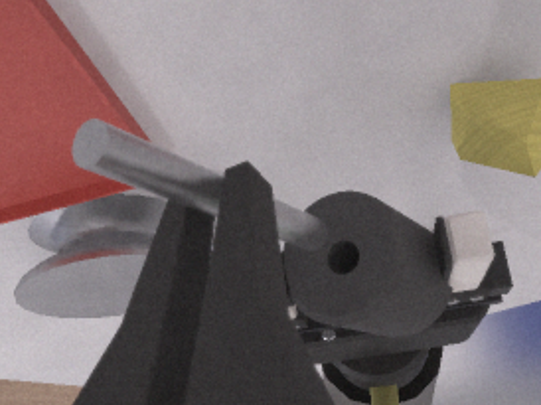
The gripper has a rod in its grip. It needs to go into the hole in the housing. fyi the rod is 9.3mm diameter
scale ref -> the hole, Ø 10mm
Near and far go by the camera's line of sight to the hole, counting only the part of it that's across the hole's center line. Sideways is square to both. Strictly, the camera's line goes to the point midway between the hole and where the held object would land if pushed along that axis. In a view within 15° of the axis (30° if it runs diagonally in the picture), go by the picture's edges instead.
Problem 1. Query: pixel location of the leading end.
[313, 234]
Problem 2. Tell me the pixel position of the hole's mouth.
[343, 257]
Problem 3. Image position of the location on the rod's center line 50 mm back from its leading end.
[199, 188]
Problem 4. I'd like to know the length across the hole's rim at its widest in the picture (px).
35 px
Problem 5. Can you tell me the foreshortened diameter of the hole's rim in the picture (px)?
31 px
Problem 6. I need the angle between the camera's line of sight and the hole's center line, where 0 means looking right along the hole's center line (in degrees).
27.6 deg
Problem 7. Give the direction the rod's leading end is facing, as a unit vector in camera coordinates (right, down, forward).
[0.59, 0.15, 0.79]
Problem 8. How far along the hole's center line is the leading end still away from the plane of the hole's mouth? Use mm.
11 mm
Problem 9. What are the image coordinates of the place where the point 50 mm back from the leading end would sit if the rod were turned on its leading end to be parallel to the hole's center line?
[204, 188]
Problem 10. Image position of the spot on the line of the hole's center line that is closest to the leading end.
[325, 250]
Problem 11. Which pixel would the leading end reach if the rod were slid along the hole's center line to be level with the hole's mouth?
[331, 241]
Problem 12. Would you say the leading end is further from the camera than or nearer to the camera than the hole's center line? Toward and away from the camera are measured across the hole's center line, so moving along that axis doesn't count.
further
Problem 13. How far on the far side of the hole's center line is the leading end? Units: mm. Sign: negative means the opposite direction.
6
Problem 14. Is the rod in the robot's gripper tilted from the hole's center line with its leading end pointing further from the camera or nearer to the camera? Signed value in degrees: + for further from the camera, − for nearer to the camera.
-1.6
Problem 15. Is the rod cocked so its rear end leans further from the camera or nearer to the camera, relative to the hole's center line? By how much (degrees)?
further, 1.6 deg
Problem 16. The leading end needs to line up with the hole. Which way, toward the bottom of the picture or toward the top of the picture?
down
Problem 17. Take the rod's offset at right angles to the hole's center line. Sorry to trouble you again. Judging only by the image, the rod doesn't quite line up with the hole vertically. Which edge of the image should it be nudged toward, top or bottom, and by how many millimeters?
Bottom, 3 mm
